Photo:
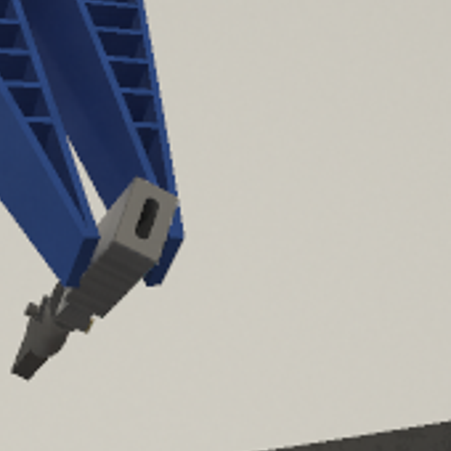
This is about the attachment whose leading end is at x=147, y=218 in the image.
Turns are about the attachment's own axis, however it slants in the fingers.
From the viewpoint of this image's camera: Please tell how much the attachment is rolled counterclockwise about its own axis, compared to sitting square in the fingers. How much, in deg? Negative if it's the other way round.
-30

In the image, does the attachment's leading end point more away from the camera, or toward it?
toward

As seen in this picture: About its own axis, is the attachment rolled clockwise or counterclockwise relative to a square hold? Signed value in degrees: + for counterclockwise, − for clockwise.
-30

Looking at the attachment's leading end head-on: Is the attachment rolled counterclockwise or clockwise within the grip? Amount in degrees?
30° clockwise

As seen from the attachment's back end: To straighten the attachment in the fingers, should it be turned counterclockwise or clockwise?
clockwise
